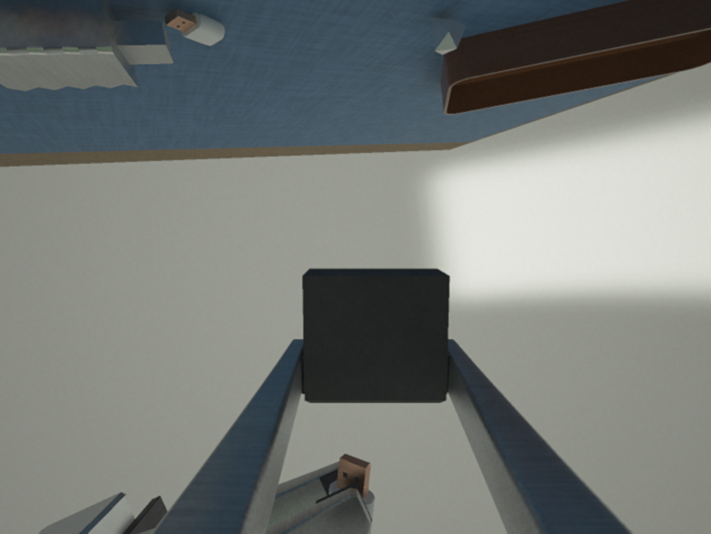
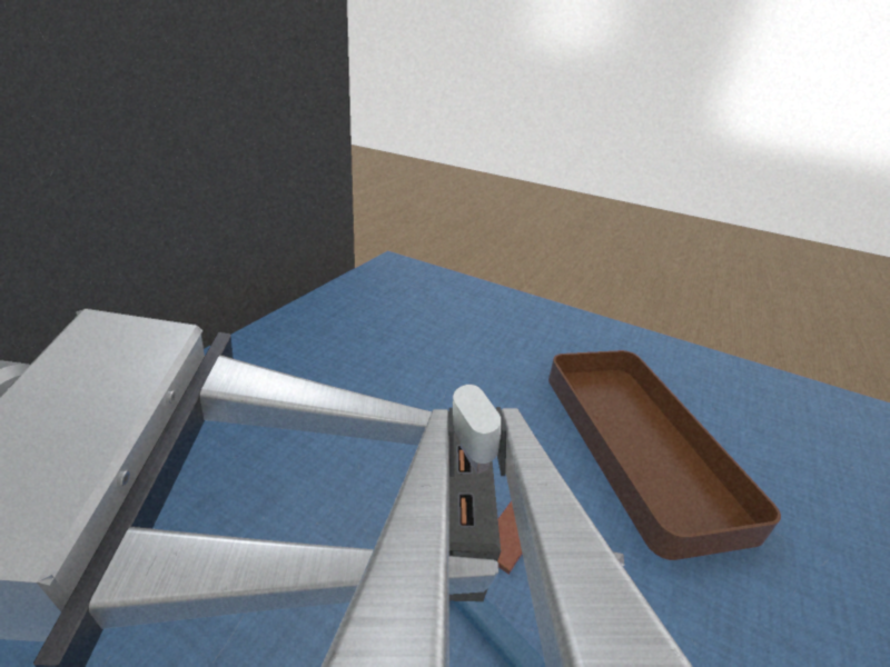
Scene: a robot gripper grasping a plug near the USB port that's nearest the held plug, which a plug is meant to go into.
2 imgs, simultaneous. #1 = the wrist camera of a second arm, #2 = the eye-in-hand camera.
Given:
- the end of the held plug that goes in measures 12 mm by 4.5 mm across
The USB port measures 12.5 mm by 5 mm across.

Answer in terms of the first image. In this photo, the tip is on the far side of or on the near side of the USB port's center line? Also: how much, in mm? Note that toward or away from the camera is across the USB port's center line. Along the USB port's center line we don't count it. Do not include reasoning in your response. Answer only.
0 mm

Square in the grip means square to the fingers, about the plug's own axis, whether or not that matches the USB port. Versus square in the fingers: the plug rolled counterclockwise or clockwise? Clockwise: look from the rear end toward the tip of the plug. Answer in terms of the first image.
Counterclockwise

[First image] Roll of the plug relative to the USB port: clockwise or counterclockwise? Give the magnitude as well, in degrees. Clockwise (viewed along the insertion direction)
28° counterclockwise

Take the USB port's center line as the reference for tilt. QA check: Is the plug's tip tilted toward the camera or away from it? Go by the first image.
The tip is tilted 6° away from the camera.

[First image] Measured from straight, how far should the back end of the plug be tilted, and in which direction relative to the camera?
6°, away from the camera

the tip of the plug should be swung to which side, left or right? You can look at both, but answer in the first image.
left

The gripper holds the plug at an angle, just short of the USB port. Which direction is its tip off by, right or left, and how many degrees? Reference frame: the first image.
Right, 6 degrees
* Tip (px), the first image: (355, 460)
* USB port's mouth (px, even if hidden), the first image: (344, 394)
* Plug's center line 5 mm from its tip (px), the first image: (353, 472)
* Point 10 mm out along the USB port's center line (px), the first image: (344, 418)
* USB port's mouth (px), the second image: (466, 509)
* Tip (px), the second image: (474, 457)
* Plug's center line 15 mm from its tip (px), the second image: (475, 433)
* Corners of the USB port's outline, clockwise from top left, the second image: (459, 494), (472, 494), (474, 526), (460, 525)
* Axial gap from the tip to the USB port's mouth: 27 mm
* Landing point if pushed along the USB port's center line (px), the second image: (465, 499)
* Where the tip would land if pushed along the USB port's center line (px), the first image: (355, 394)

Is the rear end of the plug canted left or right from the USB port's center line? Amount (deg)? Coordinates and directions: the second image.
5° left

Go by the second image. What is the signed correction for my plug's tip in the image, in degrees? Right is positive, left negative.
-5°
